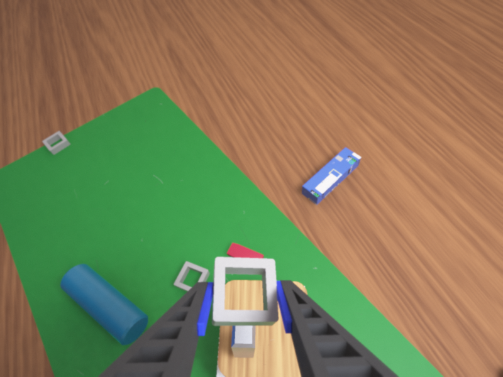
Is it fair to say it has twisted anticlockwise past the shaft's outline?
Yes

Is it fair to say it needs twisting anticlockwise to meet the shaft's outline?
No

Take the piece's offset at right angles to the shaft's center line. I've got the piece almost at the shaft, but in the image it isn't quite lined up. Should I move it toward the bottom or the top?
bottom

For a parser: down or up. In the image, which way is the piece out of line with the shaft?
up

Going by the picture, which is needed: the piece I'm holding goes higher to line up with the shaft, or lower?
lower

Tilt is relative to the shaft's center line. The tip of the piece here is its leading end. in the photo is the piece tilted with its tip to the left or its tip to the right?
left
